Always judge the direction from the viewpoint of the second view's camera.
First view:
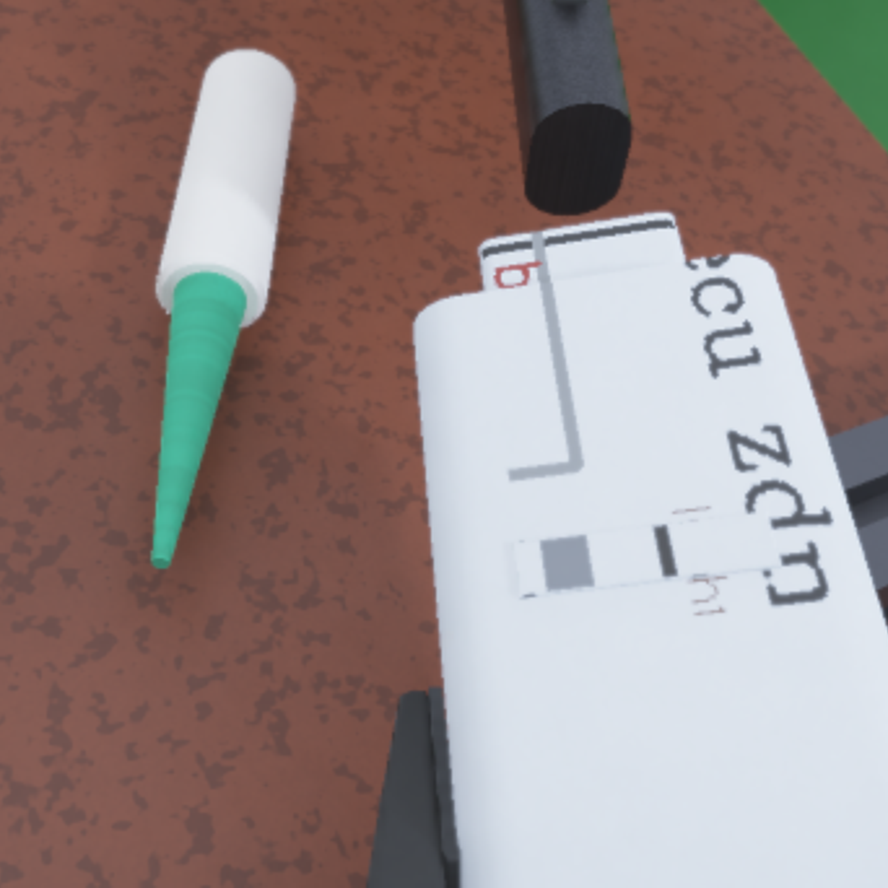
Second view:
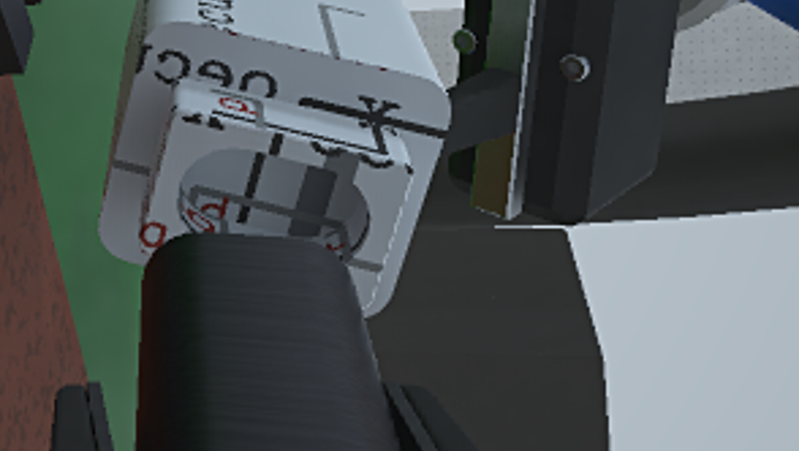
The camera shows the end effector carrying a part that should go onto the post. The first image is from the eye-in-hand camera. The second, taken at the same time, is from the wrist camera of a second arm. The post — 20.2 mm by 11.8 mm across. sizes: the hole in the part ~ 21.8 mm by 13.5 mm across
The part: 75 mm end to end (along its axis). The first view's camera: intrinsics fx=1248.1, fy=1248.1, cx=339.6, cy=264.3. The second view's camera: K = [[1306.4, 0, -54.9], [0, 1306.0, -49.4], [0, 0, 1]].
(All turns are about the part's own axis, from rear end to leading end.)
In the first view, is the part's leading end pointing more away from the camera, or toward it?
away

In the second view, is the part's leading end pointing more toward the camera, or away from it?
toward

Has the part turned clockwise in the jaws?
yes
